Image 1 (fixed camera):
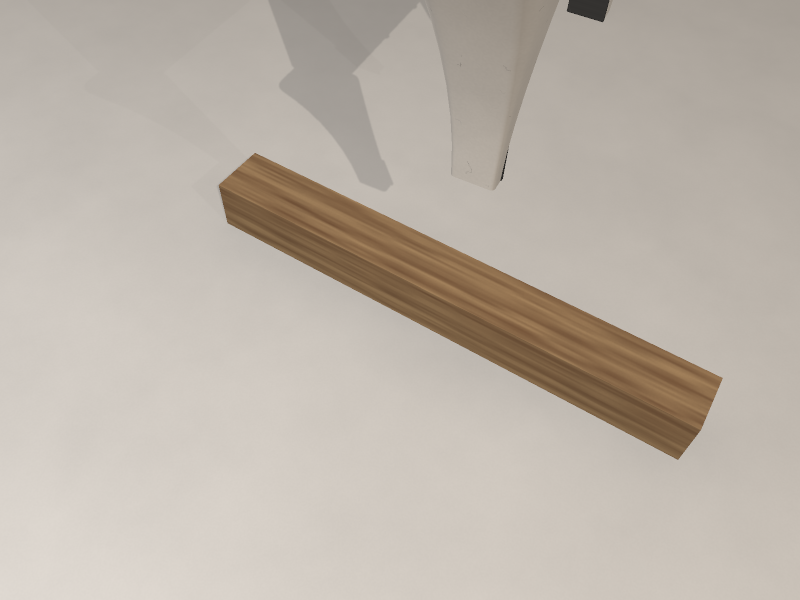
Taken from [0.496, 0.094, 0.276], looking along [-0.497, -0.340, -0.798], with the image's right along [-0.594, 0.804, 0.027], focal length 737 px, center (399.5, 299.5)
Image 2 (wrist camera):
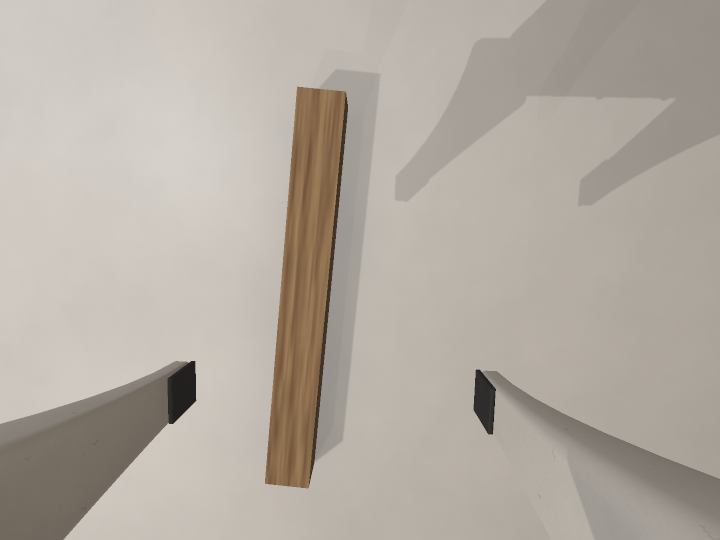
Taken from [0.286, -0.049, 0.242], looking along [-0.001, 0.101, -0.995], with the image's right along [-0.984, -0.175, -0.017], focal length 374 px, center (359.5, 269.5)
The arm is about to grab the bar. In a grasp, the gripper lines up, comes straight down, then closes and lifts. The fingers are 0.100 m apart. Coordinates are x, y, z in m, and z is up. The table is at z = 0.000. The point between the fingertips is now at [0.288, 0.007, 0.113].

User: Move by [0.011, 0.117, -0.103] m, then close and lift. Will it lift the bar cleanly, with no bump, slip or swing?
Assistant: No
